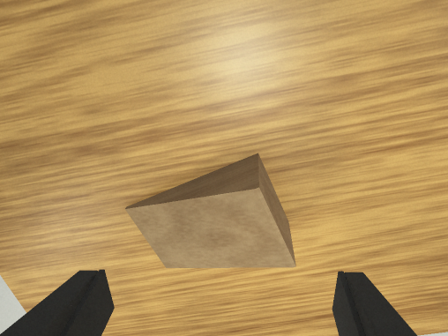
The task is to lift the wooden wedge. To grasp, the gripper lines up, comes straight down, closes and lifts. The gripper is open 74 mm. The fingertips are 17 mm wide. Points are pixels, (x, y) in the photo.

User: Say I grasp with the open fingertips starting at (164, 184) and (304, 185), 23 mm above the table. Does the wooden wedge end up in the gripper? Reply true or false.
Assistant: false
